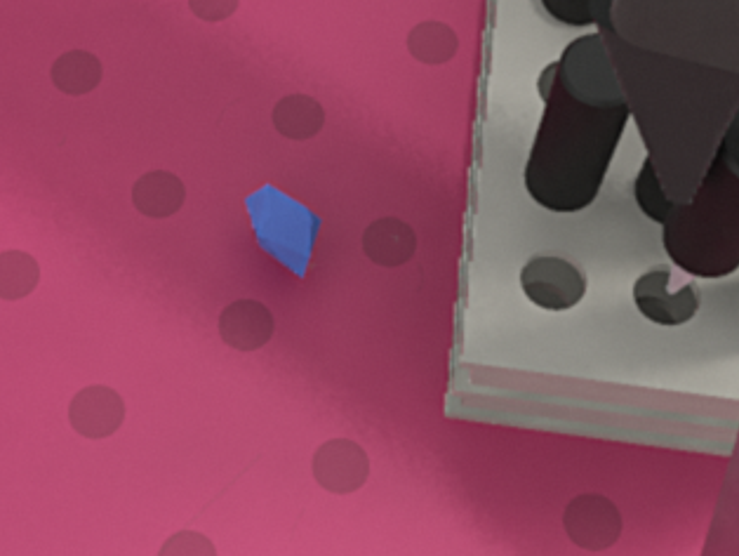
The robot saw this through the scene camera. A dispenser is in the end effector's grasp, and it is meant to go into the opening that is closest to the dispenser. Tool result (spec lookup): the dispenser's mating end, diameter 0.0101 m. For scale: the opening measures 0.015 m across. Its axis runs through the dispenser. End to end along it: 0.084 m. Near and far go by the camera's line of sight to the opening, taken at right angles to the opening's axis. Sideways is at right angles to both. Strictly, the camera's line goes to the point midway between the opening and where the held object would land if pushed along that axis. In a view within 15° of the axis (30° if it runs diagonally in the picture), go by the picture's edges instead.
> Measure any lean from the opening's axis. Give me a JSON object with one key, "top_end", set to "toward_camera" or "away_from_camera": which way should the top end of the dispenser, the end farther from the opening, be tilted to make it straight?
{"top_end": "away_from_camera"}

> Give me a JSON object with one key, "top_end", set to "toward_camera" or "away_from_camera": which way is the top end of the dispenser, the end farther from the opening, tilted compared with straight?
{"top_end": "toward_camera"}

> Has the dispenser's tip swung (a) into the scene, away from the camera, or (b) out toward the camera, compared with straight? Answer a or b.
a

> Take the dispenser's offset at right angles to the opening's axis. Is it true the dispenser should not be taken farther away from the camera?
No

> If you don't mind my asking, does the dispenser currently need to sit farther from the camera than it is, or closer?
farther

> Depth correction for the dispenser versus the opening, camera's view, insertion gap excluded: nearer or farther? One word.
farther
